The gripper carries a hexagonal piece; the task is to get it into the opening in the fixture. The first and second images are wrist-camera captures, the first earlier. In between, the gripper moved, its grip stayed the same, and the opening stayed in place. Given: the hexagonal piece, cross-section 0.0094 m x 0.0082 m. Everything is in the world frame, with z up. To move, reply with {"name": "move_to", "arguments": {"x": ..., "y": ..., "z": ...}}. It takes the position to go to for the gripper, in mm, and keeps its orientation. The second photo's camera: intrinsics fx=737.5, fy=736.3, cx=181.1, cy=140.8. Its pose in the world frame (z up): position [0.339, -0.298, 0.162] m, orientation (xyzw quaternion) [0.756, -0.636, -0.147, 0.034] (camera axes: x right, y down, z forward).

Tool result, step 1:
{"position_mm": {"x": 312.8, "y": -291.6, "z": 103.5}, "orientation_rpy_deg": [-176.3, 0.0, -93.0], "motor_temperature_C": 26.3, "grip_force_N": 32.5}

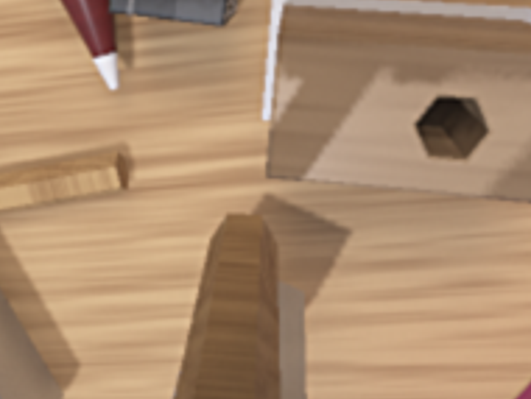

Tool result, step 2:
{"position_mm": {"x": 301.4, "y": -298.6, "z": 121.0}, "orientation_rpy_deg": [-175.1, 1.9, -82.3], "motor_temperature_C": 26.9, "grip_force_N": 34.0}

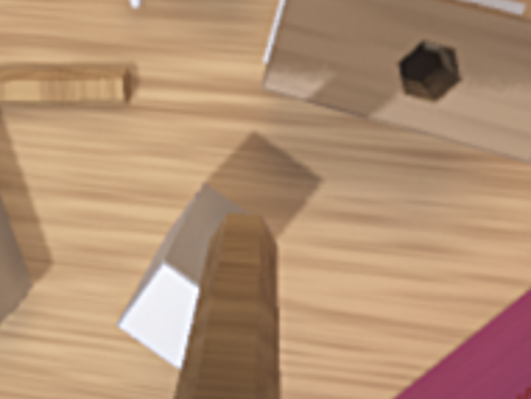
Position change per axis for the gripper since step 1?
{"x": -11.4, "y": -7.0, "z": 17.5}
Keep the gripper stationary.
{"name": "move_to", "arguments": {"x": 301.4, "y": -298.6, "z": 121.0}}
